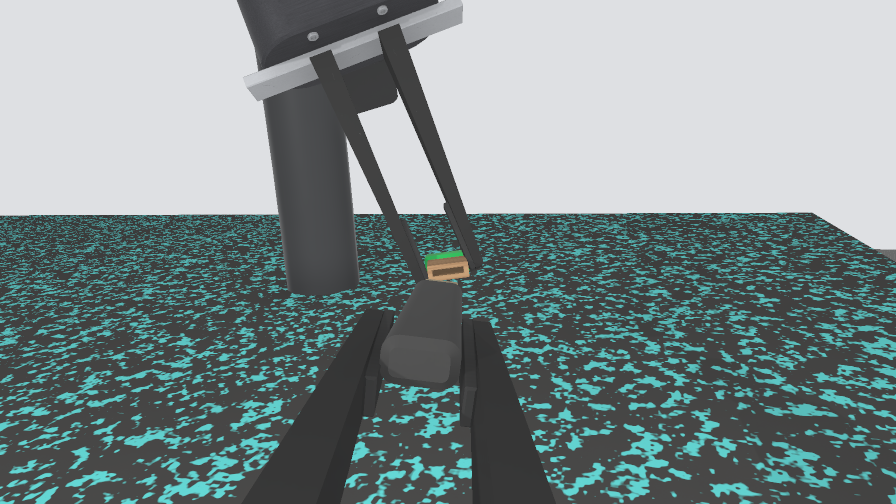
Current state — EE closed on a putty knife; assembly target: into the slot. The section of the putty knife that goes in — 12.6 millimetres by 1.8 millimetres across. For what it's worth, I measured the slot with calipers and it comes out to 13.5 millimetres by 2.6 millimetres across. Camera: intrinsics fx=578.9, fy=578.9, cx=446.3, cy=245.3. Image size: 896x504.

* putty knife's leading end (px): x=441, y=281
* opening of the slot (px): x=448, y=271
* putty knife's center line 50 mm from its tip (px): x=435, y=304
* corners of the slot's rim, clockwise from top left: x=432, y=270, x=463, y=266, x=464, y=272, x=433, y=276
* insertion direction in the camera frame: [-0.02, -0.10, 0.99]
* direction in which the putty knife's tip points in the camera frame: [0.03, -0.07, 1.00]
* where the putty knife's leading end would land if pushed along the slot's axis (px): x=441, y=272
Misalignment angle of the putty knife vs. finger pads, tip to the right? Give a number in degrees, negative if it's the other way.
2
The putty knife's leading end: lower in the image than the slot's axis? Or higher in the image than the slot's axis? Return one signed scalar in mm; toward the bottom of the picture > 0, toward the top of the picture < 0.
0.5
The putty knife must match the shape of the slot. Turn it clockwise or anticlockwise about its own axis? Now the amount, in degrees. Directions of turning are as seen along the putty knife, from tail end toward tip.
anticlockwise, 14°
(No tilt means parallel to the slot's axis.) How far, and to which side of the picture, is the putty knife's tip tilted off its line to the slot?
3° to the right
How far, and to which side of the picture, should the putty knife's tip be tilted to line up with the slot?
3° to the left
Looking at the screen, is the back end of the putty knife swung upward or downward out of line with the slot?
upward
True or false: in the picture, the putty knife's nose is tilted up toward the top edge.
False
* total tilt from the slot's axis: 3°
